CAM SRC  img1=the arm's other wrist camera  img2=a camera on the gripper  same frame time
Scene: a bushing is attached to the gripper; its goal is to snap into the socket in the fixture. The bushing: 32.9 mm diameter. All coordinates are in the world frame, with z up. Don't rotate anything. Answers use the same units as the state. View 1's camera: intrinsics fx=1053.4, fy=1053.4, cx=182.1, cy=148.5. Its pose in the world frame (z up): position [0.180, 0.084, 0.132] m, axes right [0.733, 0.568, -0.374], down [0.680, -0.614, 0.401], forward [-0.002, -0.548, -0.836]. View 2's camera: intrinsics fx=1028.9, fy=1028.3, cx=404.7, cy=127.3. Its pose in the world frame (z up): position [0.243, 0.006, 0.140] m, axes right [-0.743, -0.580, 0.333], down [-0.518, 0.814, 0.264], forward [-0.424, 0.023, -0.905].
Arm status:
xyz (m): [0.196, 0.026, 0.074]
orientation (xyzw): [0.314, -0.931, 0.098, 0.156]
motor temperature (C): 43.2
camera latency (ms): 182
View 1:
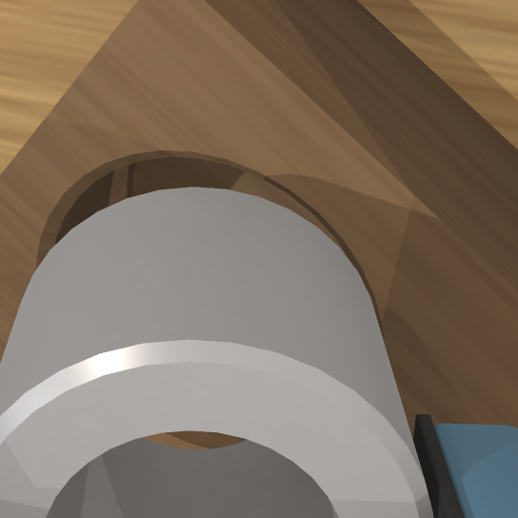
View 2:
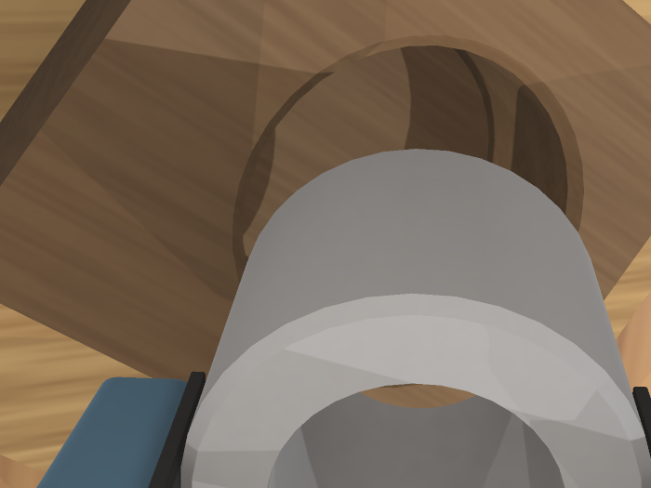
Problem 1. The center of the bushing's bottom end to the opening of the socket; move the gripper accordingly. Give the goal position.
[0.196, 0.020, 0.063]
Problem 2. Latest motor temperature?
43.2 C
